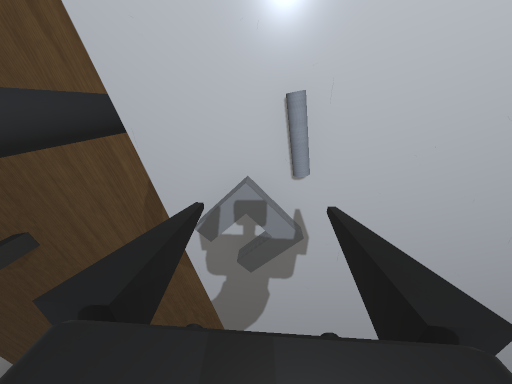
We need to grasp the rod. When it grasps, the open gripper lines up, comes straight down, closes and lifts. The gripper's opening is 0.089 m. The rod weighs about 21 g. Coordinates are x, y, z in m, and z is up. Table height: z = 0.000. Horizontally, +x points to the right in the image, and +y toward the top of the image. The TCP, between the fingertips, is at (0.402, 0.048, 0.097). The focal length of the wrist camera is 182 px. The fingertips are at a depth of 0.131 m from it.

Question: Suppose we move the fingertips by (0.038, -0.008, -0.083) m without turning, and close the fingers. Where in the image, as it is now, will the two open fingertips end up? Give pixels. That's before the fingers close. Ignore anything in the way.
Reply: (259, 176) and (338, 178)

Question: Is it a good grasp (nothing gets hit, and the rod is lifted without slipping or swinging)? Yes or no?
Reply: No
